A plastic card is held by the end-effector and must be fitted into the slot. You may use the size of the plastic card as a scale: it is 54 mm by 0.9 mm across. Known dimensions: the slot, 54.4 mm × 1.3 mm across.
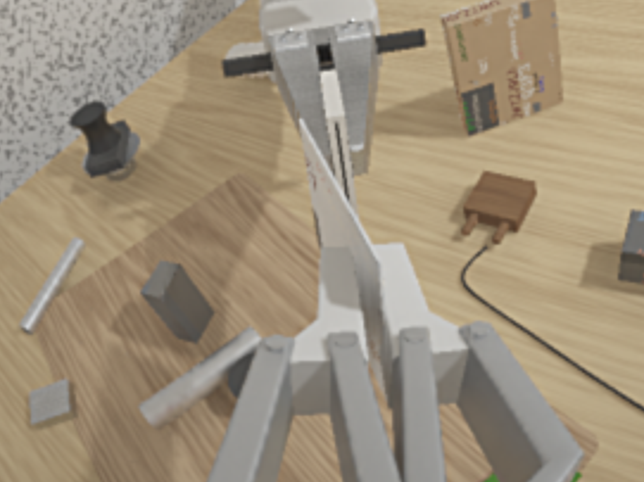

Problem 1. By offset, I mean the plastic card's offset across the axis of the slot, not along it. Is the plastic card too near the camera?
Yes
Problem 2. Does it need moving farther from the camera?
Yes.
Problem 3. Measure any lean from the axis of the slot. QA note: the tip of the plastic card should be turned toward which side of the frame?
Right
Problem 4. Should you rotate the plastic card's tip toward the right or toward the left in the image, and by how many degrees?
Toward the right, 11°
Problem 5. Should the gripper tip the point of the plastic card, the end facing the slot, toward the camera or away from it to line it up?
Toward the camera
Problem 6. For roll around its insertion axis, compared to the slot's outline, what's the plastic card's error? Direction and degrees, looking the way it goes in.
Clockwise 2°
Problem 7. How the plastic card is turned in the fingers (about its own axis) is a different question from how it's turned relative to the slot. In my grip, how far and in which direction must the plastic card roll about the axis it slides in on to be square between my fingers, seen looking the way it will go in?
6° clockwise
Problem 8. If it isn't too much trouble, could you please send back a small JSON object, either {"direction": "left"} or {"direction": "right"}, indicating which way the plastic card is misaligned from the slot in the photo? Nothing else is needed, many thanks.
{"direction": "left"}
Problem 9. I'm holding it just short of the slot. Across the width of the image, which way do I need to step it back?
To the right.
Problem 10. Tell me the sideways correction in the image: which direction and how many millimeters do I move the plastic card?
Right, 12.9 mm
